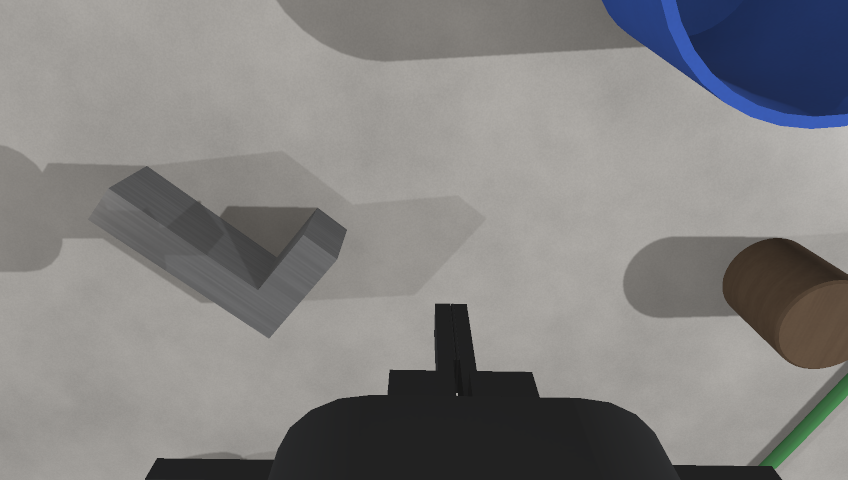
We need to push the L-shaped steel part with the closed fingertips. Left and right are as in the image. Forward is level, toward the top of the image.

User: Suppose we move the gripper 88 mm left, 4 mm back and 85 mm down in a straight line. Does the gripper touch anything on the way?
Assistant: Yes.
